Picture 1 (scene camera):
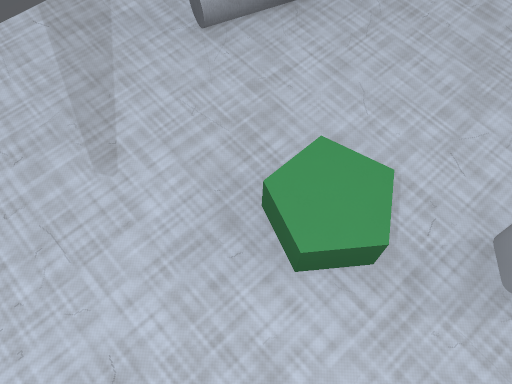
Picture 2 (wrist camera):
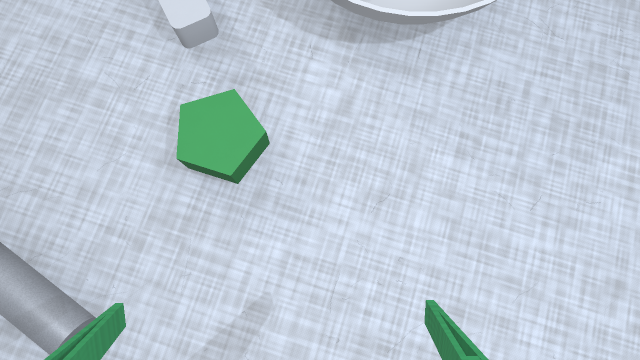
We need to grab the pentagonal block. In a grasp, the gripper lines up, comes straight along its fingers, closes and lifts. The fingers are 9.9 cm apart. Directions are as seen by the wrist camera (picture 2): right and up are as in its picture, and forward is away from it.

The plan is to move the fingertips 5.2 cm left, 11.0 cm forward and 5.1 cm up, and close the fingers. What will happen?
It slips out as the fingers close.

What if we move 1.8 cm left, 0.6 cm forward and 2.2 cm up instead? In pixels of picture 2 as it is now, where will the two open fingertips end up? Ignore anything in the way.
(79, 244) and (367, 242)

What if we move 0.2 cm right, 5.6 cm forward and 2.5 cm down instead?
(188, 325) and (396, 323)

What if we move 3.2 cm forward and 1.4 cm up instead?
(163, 254) and (404, 252)

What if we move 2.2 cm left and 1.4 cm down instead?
(59, 358) and (360, 354)

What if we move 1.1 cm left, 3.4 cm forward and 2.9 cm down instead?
(139, 356) and (376, 353)

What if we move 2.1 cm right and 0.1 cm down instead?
(187, 318) and (486, 314)

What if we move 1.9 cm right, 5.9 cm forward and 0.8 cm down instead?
(225, 288) and (430, 286)
